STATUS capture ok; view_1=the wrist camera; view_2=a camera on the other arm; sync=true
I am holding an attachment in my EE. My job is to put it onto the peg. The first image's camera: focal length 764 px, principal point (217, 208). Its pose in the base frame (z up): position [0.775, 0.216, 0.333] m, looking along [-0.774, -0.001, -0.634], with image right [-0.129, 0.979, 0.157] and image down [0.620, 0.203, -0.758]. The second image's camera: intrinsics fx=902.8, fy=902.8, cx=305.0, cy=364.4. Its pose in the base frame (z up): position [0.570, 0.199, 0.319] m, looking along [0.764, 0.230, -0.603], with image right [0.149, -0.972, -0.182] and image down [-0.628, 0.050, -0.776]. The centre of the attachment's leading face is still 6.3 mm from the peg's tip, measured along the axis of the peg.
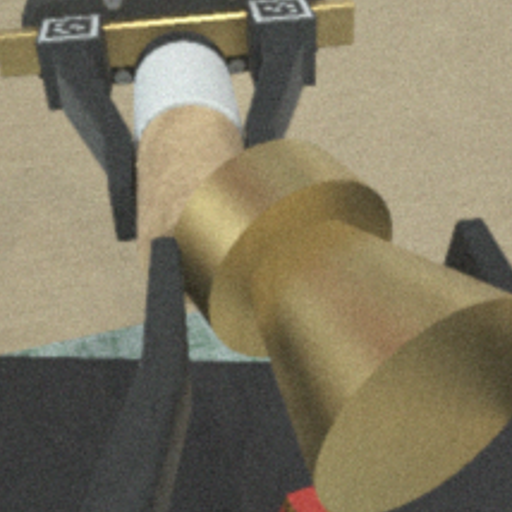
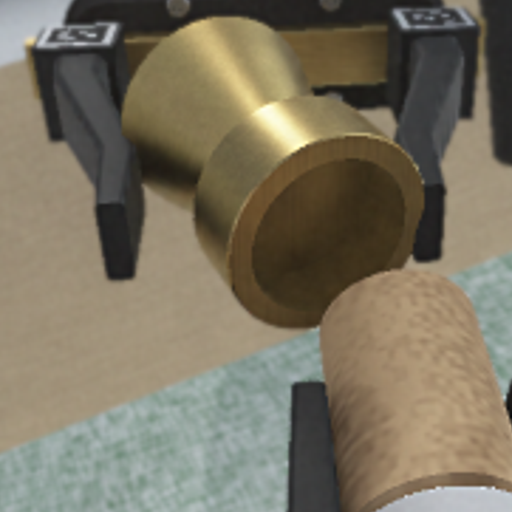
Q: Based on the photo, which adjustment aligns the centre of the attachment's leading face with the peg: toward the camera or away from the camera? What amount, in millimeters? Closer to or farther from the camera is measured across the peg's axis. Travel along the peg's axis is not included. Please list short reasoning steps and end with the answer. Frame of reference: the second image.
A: The second image: leading end at (330, 238), peg at (395, 323)
The first image: leading end at (261, 226), peg at (203, 261)
Let g be the gap along the axis, d the offset away from the second image's camera, and s the offset to the right in the second image
s ≈ -6.9 mm
In the second image it looks 13.8 mm out along the axis: 0.67 g - 0.74 d - 0.03 s = 13.8
In the first image it looks -4.4 mm out along the axis: 0.62 g + 0.76 d - 0.19 s = -4.4
Solving: g = 6.3 mm, d = -12.7 mm
So: Away, 12.7 mm

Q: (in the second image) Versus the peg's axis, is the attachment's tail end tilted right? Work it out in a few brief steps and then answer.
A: Leading end at (330, 238)
30 mm back along its center line: (246, 148)
If it were straight, that would be at (314, 133)
The difference has a component of 68.4 px left
At about 6.01 px/mm, that's 68.4 / 6.01 = 11.4 mm
Its tail end leans asin(11.4 / 30) = 22° that way, so its leading end points right
So: No

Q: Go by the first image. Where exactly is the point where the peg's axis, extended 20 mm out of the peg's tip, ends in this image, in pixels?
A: (213, 342)

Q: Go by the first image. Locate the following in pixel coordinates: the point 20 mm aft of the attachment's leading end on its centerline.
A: (332, 302)

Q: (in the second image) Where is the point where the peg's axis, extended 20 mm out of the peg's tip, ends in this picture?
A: (377, 243)

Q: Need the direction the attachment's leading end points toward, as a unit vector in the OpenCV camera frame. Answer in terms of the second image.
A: [0.44, 0.59, -0.67]

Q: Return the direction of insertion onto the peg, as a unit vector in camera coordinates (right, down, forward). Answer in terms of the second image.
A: [0.07, 0.69, -0.72]

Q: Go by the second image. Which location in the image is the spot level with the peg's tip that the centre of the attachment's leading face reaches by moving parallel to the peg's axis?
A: (335, 265)

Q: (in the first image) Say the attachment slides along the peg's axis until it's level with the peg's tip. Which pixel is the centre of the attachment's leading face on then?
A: (256, 205)

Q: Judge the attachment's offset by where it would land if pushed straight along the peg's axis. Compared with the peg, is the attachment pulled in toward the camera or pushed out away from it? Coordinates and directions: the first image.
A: Pulled in

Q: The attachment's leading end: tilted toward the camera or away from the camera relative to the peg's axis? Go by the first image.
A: Toward

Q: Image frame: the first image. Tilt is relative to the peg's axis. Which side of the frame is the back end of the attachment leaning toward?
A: Right

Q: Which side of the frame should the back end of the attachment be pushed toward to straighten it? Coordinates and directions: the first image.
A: Left

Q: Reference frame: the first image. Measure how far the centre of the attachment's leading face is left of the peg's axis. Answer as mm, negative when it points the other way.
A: -10.4

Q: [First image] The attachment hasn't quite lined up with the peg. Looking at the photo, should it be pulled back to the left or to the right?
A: It should be pulled back to the left.
